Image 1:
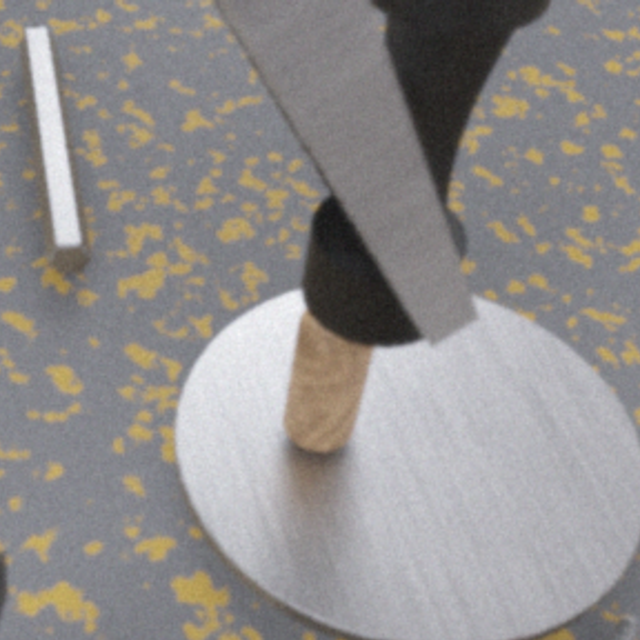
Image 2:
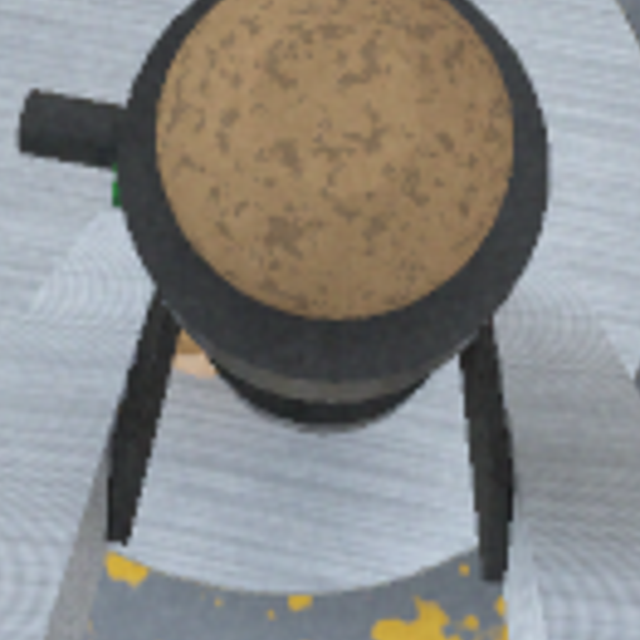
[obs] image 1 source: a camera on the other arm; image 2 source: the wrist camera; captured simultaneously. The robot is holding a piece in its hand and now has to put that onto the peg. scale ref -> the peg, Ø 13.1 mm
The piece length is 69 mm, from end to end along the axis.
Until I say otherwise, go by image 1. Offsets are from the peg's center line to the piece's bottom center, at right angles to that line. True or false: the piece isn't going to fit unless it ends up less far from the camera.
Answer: False
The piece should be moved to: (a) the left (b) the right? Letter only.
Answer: a
